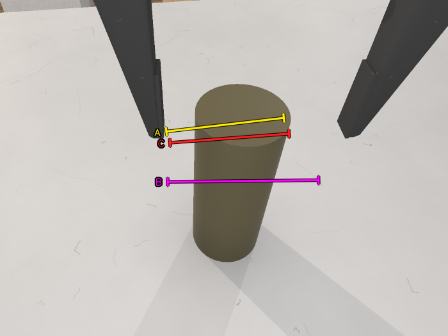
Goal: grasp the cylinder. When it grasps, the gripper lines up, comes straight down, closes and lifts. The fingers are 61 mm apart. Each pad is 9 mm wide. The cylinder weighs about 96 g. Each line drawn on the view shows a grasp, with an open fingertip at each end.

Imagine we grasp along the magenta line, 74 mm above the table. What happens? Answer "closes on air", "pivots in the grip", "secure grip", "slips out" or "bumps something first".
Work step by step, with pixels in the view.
Open fingertips: [167, 181] and [318, 180]
Way in: clear.
The fingers overlap it by 19 mm from their tips.
They meet a corner or a slope.
That's too steep for friction to hold.
Answer: slips out
